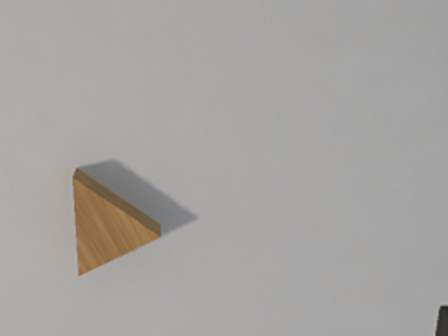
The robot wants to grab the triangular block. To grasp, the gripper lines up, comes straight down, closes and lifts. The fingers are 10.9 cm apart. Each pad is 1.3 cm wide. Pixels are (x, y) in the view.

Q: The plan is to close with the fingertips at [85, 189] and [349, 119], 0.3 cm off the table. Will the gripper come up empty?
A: Yes.
